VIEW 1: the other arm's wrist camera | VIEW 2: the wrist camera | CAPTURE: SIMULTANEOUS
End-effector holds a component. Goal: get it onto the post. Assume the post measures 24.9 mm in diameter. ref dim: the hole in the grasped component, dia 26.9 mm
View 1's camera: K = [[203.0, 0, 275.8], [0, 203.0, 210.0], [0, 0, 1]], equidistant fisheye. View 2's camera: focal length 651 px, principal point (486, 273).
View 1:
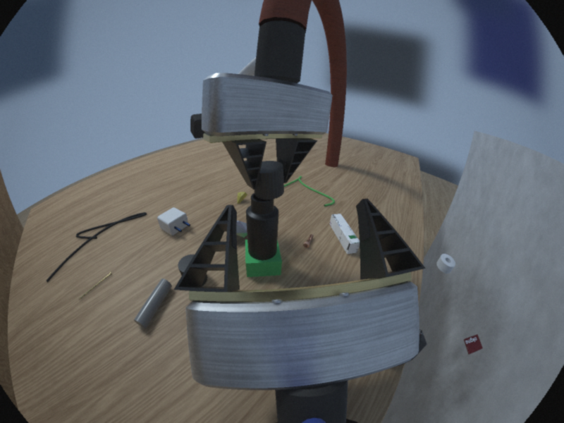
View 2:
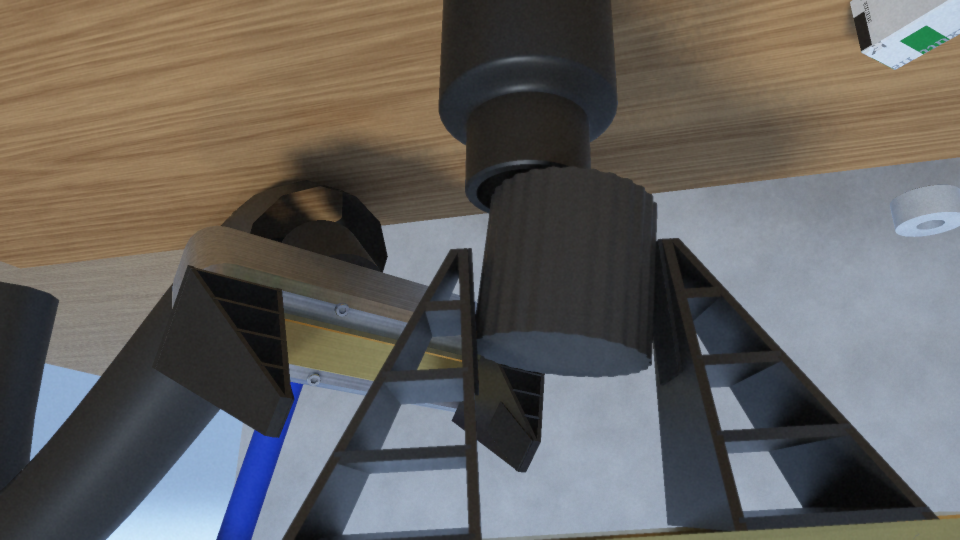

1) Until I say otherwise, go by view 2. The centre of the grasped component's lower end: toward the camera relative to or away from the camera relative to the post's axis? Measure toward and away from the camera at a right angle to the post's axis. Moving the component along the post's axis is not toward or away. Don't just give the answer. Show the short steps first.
View 2: leading end at (572, 208), post at (528, 194)
View 1: leading end at (269, 191), post at (262, 196)
Let g be the gap along the axis, d the offset away from view 2's camera, and s the offset to the right in view 2
s ≈ 8.7 mm
In view 2 it looks 2.9 mm out along the axis: 0.89 g + 0.45 d - 0.02 s = 2.9
In view 1 it looks 4.7 mm out along the axis: 0.88 g - 0.36 d + 0.3 s = 4.7
Solving: g = 2.9 mm, d = 1.2 mm
Final answer: Away

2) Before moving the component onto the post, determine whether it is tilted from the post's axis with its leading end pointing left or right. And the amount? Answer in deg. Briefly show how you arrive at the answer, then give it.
Leading end at (572, 208)
20 mm back along its center line: (564, 305)
If it were straight, that would be at (576, 306)
The difference has a component of 12.0 px left
At about 5.45 px/mm, that's 12.0 / 5.45 = 2.2 mm
Its rear end leans asin(2.2 / 20) = 6° that way, so its leading end points right
Final answer: 6 deg right

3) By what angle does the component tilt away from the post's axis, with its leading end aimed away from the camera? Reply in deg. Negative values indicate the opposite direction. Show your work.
If it were straight, the component would be seen about 64° from end-on
It's seen about 64° from end-on
Its rear end leans 64 - 64 = 0°
Final answer: 0
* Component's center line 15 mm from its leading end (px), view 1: (268, 179)
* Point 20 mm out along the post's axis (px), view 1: (262, 178)
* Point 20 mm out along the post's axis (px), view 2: (529, 290)
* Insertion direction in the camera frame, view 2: [0.01, -0.94, 0.34]
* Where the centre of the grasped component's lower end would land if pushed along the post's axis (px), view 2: (572, 195)
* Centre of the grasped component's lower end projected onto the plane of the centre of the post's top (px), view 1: (269, 194)
